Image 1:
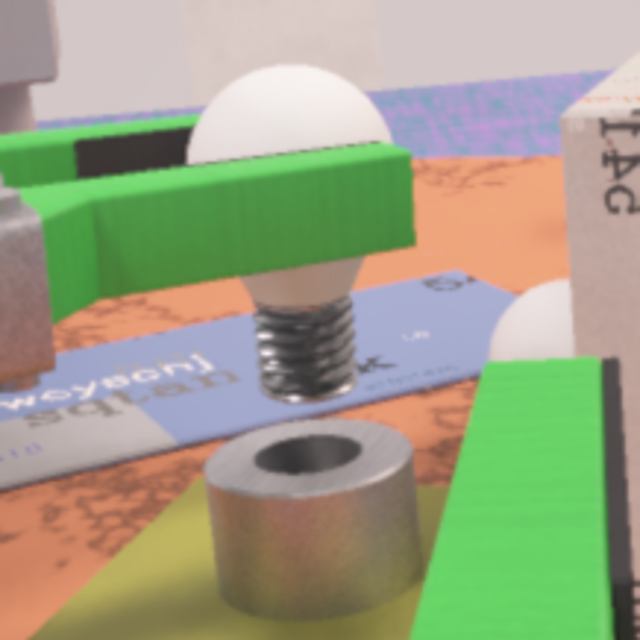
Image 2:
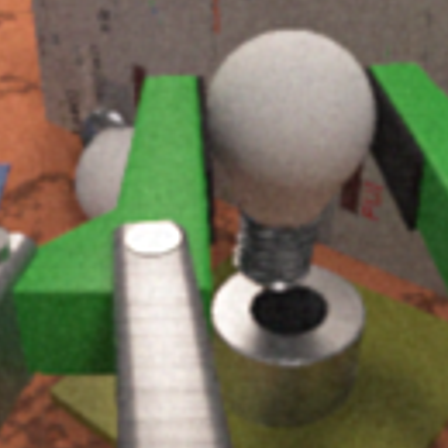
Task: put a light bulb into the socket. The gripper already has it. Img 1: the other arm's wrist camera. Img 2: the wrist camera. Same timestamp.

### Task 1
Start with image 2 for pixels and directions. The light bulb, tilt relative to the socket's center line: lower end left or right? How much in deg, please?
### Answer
4 deg left
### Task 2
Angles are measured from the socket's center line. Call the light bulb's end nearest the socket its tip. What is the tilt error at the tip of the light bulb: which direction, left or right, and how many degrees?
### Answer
Left, 4°
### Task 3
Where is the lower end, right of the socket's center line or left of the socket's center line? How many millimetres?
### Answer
2.8 mm left
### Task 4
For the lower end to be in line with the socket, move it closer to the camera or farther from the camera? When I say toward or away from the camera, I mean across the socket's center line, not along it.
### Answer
closer
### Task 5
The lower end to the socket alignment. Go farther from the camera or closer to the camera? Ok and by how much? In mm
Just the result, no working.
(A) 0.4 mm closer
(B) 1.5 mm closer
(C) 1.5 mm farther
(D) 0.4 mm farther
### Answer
B
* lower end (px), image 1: (309, 386)
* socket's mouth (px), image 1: (308, 454)
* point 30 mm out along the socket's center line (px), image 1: (281, 204)
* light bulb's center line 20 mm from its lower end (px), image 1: (296, 223)
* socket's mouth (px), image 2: (288, 308)
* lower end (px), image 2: (273, 266)
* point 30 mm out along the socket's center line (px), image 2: (297, 144)
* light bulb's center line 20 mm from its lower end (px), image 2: (286, 155)
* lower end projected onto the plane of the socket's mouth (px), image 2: (271, 301)
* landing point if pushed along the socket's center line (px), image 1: (315, 444)
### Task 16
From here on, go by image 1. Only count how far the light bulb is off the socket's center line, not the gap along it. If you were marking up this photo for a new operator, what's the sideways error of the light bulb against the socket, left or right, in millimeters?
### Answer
Right, 0.9 mm
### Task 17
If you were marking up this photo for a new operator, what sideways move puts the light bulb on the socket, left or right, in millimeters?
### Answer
Left, 0.9 mm
